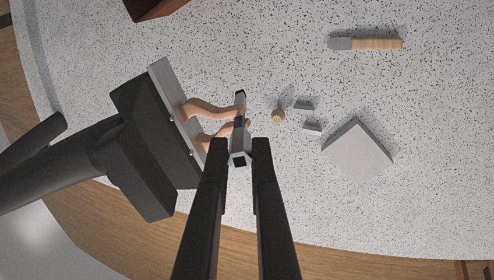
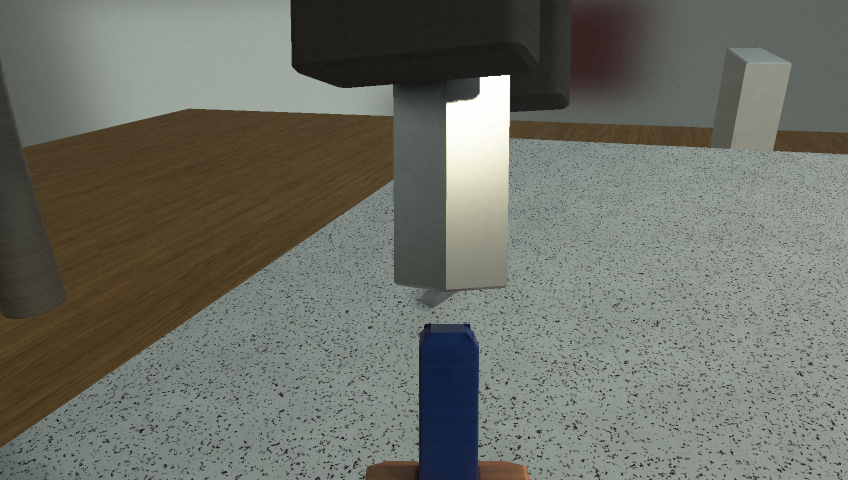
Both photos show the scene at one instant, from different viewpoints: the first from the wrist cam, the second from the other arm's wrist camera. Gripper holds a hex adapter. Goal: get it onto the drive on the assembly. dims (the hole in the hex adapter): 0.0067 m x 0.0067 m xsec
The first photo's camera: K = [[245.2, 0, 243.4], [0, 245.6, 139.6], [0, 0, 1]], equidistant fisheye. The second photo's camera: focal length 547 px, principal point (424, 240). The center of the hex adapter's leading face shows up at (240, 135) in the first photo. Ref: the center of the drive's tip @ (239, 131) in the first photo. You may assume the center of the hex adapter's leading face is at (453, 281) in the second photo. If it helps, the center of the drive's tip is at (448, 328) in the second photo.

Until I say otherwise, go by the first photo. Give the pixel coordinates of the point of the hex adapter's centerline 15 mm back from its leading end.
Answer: (240, 147)
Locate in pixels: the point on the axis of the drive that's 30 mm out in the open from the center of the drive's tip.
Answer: (238, 156)
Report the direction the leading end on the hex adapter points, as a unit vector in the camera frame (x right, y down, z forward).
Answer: [0.00, -0.49, 0.87]
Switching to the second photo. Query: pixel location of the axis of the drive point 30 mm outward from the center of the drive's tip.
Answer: (449, 49)
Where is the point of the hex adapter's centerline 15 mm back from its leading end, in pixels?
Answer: (453, 144)
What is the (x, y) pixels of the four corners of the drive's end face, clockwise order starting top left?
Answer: (424, 322), (469, 322), (473, 334), (424, 334)
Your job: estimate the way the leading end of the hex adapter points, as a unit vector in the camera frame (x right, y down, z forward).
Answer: [0.00, 1.00, 0.08]
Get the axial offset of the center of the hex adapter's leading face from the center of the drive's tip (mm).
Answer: 5.1
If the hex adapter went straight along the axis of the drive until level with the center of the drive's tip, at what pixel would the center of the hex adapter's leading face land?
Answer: (452, 326)
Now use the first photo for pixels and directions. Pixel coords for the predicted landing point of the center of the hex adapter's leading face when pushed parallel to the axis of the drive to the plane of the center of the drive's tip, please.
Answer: (240, 132)
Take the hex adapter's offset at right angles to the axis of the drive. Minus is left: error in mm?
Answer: 0.8 mm
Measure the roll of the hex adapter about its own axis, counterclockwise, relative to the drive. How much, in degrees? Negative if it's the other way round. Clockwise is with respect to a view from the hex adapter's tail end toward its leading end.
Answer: -8.9
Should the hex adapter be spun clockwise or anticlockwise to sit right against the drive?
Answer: anticlockwise
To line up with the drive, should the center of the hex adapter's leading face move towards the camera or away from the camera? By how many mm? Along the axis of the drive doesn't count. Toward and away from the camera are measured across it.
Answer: 0.3 mm towards
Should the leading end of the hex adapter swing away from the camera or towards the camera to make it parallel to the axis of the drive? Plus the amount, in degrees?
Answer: 0.0°
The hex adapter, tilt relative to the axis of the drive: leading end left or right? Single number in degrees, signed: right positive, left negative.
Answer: 0.0
